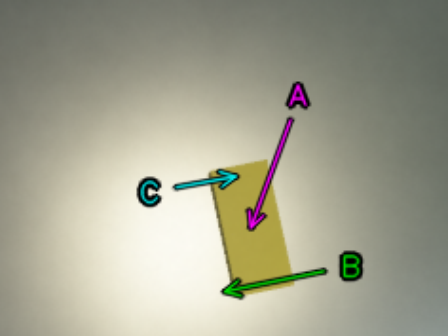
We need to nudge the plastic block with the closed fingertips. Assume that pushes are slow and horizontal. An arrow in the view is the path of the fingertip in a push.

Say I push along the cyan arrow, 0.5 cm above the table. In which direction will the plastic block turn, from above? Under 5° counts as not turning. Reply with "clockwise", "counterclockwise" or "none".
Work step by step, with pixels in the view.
The push goes from (175, 187) to (235, 176).
In the view, it goes mostly right.
The center of mass is at (249, 228).
The push's line passes above the center of mass.
Pushing right, above the center of mass, turns it clockwise.
Answer: clockwise
